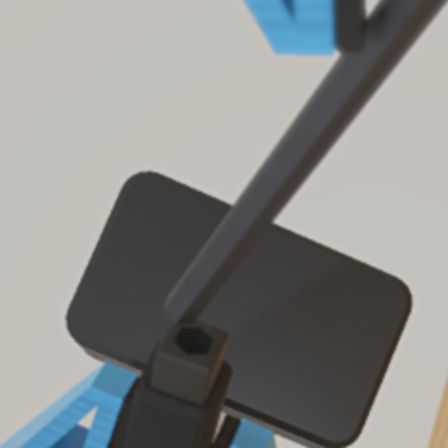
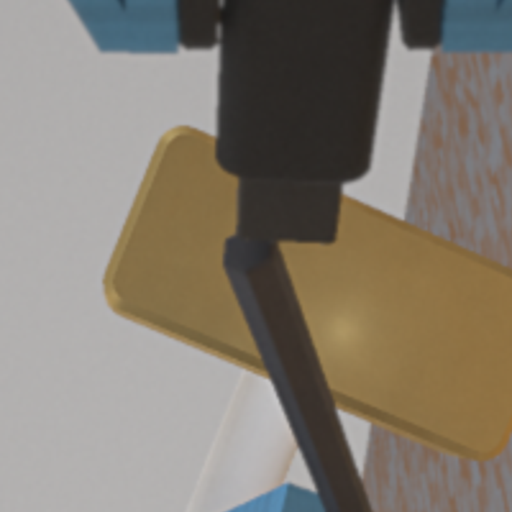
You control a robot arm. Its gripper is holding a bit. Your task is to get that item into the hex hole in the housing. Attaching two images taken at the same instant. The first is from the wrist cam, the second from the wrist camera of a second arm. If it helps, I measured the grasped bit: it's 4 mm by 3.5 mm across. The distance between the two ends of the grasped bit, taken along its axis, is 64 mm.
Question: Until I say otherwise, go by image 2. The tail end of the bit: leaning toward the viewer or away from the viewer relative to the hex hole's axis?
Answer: Away
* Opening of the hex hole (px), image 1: (193, 340)
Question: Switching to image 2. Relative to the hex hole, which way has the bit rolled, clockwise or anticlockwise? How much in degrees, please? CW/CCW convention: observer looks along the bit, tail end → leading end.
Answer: Anticlockwise, 5°
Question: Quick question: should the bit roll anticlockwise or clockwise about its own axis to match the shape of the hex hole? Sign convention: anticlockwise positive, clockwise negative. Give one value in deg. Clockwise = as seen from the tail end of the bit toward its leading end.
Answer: -5
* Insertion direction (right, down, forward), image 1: [-0.27, 0.59, 0.76]
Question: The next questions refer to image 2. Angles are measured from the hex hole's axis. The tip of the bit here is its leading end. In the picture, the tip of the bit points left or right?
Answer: left
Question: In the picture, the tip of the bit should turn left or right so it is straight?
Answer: right
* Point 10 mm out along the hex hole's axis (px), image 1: (208, 277)
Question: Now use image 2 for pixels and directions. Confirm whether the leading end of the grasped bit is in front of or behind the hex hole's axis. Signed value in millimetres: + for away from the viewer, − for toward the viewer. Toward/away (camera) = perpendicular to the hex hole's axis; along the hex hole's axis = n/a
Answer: -0.6
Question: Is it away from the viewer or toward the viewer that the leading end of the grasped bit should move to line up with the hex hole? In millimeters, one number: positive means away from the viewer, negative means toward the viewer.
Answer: +0.6
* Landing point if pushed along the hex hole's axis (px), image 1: (175, 330)
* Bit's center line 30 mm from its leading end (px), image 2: (327, 455)
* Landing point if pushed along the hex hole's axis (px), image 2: (250, 211)
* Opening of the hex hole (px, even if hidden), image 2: (286, 208)
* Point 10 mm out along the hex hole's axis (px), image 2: (276, 315)
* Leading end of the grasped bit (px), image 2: (248, 248)
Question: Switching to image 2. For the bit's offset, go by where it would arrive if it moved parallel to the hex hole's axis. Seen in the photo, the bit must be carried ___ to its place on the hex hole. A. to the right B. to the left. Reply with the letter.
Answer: A
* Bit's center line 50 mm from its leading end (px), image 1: (404, 12)
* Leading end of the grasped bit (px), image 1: (179, 310)
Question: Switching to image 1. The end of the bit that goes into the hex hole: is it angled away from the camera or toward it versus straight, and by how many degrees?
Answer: Away from the camera, 13°
